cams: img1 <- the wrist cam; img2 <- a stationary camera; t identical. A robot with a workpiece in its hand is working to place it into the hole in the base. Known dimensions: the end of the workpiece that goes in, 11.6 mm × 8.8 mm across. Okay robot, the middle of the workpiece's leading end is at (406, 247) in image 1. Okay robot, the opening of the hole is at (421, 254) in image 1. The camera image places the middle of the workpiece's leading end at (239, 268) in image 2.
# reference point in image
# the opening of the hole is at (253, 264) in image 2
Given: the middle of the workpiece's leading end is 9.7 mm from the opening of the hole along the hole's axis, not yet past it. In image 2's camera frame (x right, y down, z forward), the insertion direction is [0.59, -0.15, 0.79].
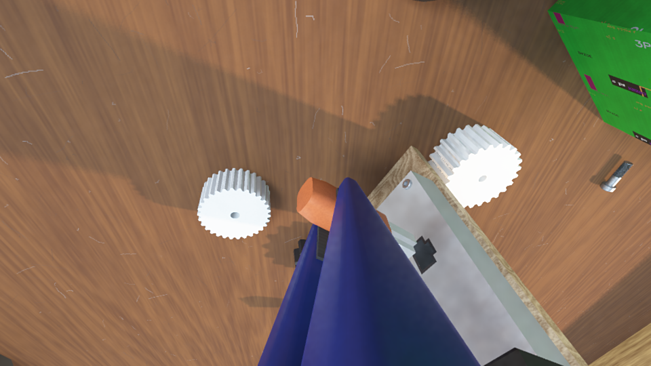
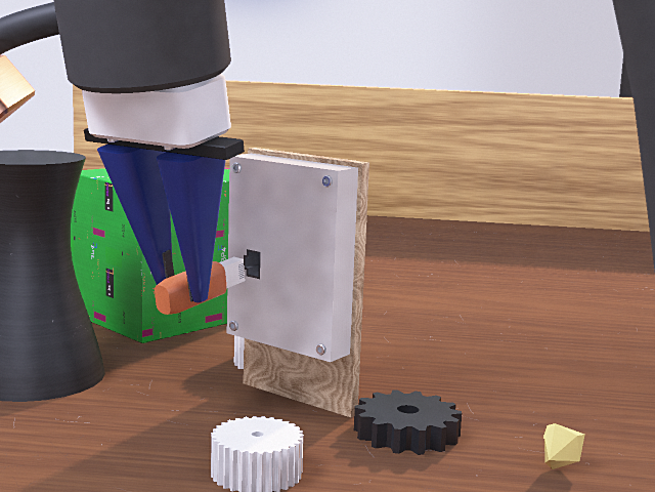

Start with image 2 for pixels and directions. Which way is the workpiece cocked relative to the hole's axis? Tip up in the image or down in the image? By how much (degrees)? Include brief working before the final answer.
Tip at (239, 268)
50 mm back along its center line: (163, 299)
If it were straight, that would be at (168, 286)
The difference has a component of 11.0 px down in the image
At about 2.15 px/mm, that's 11.0 / 2.15 = 5.1 mm
Its rear end leans asin(5.1 / 50) = 6° that way, so its tip points up in the image
Answer: up, 6 degrees
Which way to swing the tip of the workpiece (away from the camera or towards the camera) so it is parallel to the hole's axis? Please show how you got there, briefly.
If it were straight, the workpiece would be seen about 43° from end-on
It's seen about 50° from end-on
Its rear end leans 50 - 43 = 7° away from the camera, so its tip points towards the camera
Answer: away
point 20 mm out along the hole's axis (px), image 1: (387, 243)
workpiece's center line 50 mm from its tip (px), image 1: (306, 195)
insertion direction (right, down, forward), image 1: [0.83, 0.32, 0.45]
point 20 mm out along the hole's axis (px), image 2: (227, 270)
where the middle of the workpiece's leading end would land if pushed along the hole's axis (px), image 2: (252, 265)
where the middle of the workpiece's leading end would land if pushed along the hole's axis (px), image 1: (422, 252)
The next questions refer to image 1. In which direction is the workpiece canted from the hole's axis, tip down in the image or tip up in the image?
down
